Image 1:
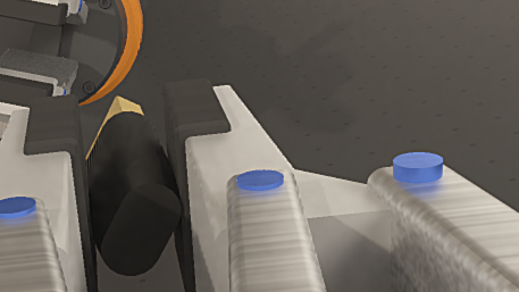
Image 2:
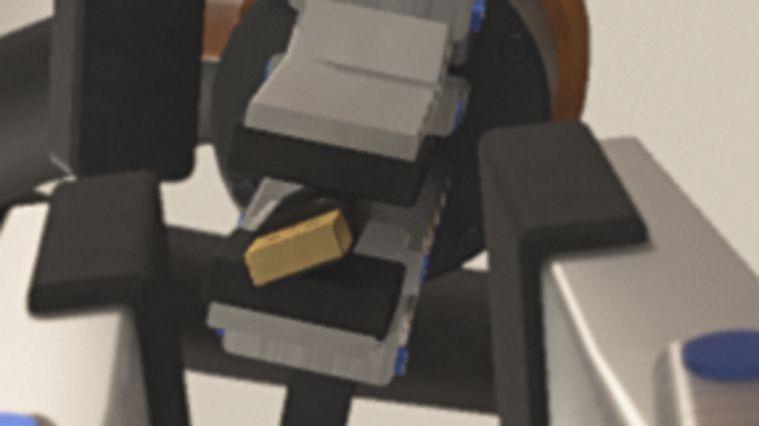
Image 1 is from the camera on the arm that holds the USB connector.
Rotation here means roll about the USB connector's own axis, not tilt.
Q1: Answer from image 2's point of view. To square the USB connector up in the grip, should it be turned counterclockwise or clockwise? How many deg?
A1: Clockwise, 32 degrees

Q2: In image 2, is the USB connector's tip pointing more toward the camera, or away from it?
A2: Toward

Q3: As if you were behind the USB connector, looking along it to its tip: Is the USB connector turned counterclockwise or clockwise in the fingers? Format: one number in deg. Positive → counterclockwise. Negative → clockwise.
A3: -32

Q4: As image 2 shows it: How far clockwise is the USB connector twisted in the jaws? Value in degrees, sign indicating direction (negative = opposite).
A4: -32
